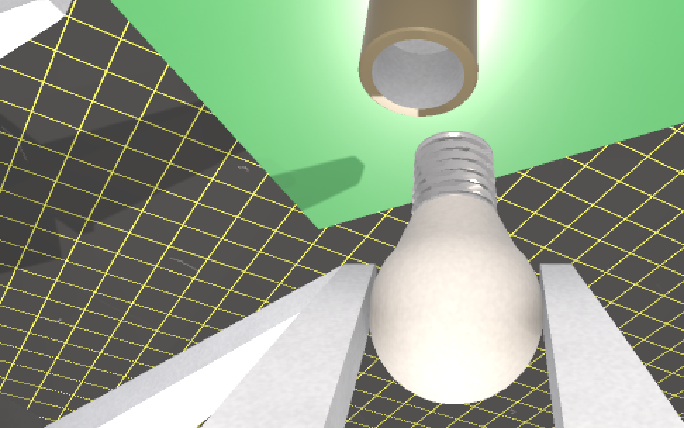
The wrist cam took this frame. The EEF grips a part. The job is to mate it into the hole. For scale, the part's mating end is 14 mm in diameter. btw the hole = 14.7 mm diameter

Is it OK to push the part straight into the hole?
Not yet. Swing the part's rear end 2° nearer to the camera, pivoting on its leading end. Move the part 6.5 mm to the left and 16.6 mm nearer to the camera. Then slide it straight in.
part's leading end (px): (453, 155)
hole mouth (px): (418, 75)
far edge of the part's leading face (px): (451, 180)
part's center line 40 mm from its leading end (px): (457, 377)
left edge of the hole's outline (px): (371, 73)
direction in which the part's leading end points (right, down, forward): [-0.04, -0.70, 0.71]
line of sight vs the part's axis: 49°
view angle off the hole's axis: 42°
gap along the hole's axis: 1.5 mm
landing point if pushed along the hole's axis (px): (454, 149)
